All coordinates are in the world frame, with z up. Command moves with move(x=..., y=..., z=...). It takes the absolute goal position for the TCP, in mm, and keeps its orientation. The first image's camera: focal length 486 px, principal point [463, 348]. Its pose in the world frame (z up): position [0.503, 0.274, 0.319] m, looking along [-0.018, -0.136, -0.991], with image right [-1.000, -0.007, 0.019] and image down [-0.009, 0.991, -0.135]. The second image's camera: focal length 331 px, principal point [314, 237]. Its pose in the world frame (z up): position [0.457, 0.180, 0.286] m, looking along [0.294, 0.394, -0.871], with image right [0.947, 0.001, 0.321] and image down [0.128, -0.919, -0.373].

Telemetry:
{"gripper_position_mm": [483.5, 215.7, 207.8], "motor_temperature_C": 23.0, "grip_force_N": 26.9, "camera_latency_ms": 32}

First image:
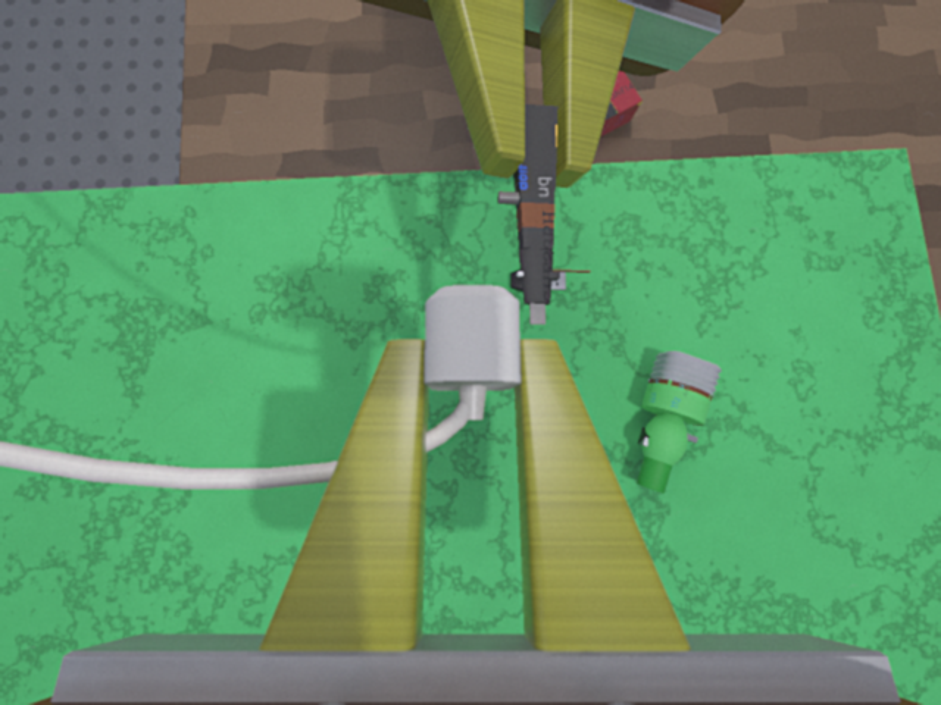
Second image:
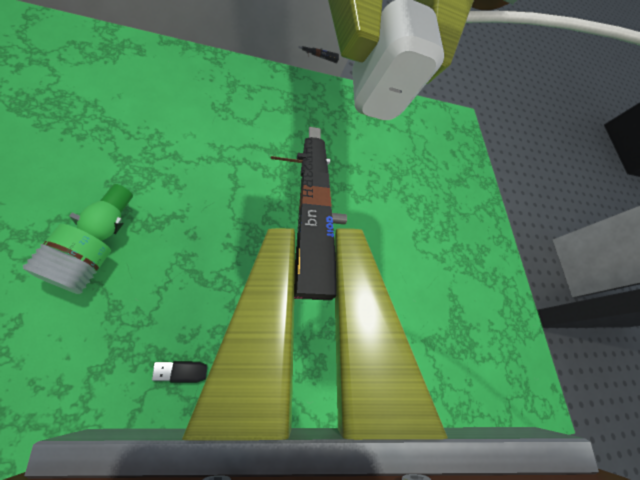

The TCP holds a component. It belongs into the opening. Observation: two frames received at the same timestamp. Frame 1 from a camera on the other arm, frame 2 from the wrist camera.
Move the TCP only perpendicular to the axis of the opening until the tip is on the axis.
move(x=499.7, y=215.6, z=229.2)
